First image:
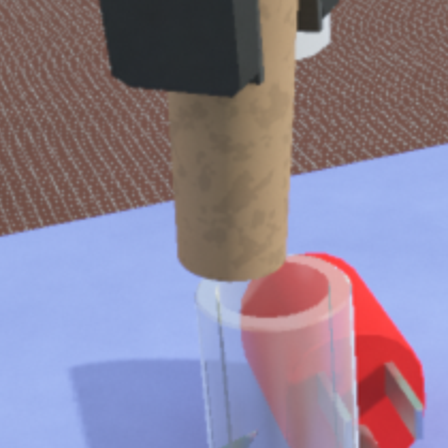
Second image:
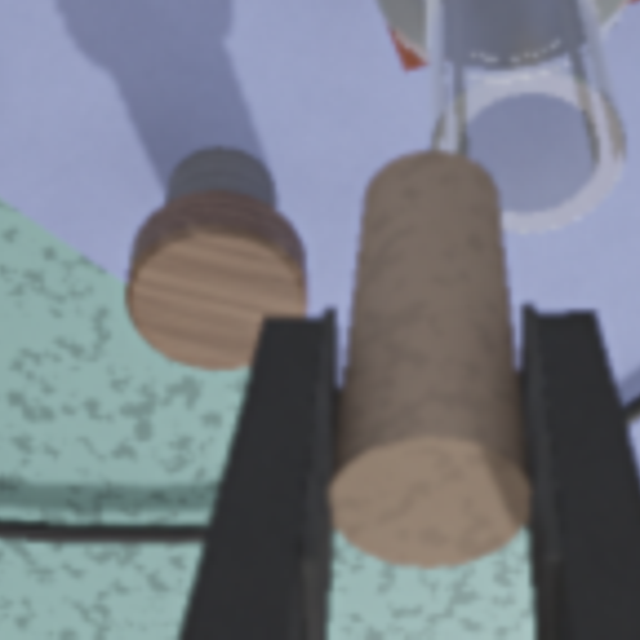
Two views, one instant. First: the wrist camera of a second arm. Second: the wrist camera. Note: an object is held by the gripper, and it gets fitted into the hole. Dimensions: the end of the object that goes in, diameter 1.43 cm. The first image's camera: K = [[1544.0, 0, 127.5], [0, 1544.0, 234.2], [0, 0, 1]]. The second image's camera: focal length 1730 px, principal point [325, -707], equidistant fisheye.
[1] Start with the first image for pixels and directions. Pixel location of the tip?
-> [231, 253]

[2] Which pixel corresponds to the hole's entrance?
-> [272, 288]

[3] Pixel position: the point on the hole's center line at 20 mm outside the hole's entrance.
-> [262, 146]

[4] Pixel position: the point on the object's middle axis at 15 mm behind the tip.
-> [230, 141]

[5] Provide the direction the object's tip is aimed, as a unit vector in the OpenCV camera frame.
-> [0.04, 0.87, 0.49]

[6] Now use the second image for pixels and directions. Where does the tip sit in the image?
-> [431, 203]

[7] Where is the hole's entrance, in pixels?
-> [528, 154]

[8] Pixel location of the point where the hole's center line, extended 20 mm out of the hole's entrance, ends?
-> [541, 256]

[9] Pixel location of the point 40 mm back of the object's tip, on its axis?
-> [430, 484]

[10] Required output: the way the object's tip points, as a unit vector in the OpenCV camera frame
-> [0.05, -0.09, 0.99]

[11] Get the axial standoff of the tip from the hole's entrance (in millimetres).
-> 10.1 mm

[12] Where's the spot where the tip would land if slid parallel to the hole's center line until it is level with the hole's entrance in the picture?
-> [430, 154]

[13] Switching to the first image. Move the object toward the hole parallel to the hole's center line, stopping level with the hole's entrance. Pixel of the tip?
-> [237, 325]

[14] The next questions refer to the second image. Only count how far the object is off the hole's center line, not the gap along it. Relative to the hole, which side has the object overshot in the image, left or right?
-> Left

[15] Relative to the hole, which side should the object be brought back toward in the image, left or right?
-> Right

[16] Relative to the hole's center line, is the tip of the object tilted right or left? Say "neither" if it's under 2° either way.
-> neither

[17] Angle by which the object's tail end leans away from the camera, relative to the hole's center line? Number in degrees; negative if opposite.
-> 4

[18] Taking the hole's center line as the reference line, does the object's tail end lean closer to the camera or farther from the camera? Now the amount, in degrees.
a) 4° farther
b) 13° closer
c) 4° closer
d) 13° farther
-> a
